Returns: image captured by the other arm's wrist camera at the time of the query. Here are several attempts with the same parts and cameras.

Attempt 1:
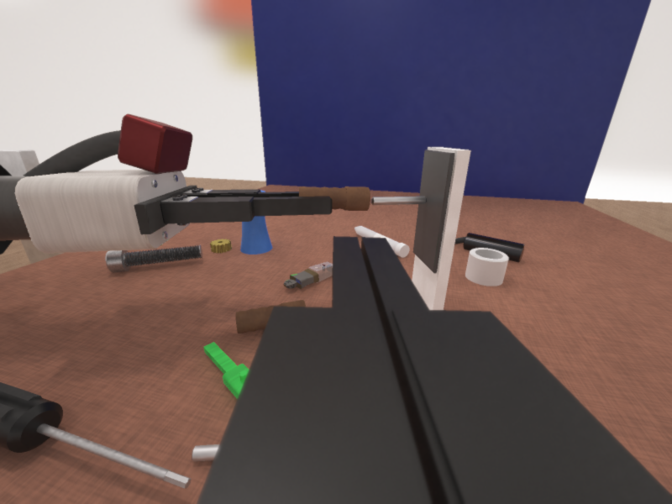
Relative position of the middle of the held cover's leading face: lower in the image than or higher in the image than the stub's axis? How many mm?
Higher, 2 mm
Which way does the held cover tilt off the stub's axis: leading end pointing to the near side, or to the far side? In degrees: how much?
Far side, 0.2°

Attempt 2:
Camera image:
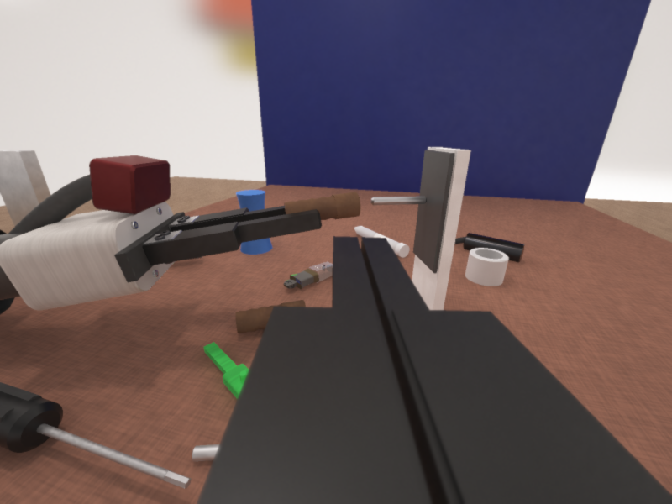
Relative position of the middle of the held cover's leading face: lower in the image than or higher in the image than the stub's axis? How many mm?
Lower, 2 mm
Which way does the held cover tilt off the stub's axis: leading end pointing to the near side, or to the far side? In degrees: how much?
Far side, 5.7°

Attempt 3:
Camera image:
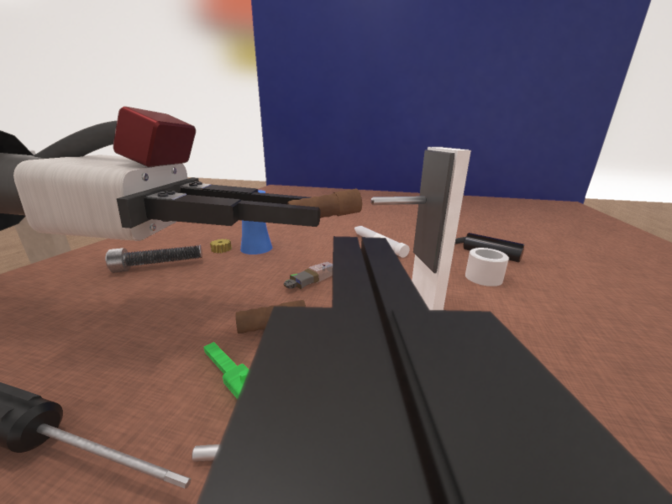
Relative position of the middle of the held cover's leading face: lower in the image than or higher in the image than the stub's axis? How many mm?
Higher, 1 mm
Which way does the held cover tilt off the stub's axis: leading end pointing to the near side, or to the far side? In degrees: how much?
Far side, 9.3°

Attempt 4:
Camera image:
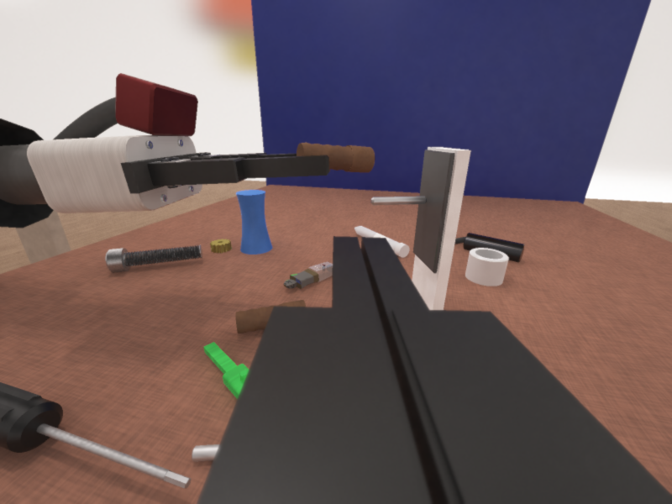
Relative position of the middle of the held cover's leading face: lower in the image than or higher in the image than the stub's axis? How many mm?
Higher, 29 mm
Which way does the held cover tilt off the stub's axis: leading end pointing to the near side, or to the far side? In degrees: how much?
Far side, 17.6°

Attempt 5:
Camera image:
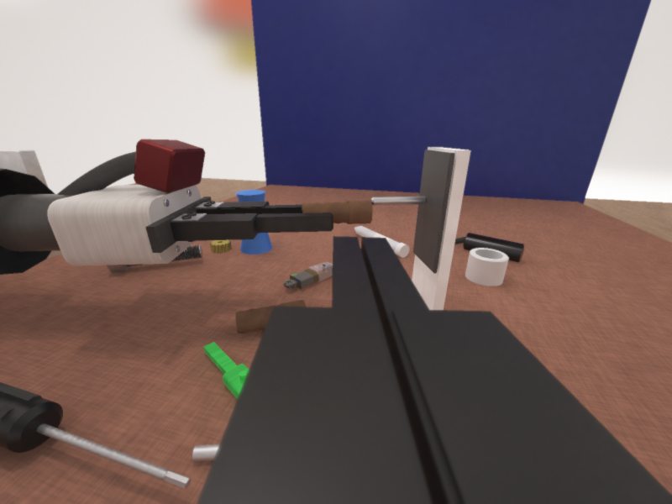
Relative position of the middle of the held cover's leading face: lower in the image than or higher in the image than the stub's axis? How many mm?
Lower, 8 mm
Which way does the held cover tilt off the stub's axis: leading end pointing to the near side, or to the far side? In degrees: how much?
Far side, 0.7°

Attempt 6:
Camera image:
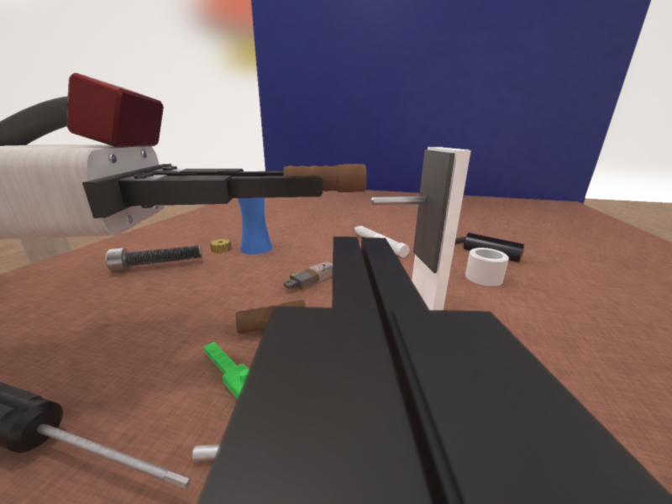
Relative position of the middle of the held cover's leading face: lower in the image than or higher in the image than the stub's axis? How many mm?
Higher, 16 mm
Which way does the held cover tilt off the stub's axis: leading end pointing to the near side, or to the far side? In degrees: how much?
Near side, 2.9°

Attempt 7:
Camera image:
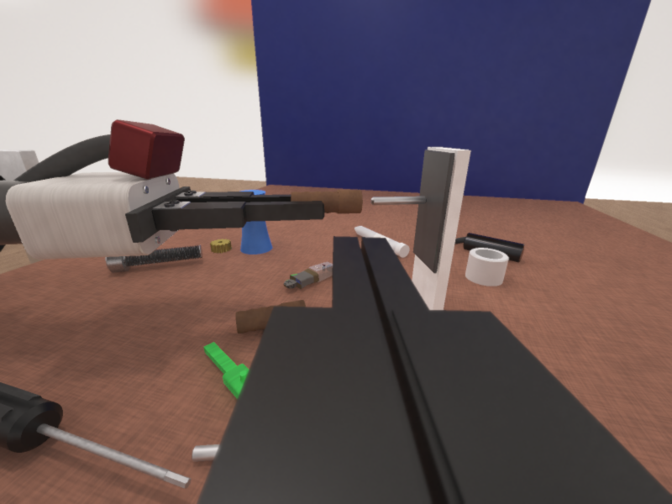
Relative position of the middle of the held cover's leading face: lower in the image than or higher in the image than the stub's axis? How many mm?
0 mm
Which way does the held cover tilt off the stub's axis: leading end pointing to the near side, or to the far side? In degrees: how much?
0.0°

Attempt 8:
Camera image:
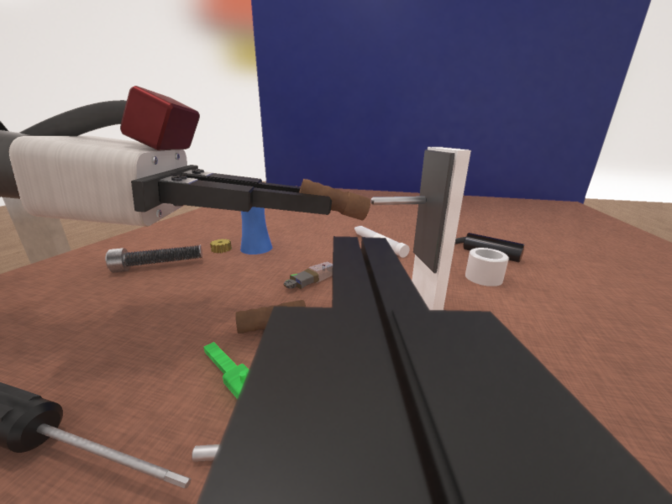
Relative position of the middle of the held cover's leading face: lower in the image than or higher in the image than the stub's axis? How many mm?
Lower, 6 mm
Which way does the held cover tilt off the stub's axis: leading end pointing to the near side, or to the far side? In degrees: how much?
Far side, 4.2°
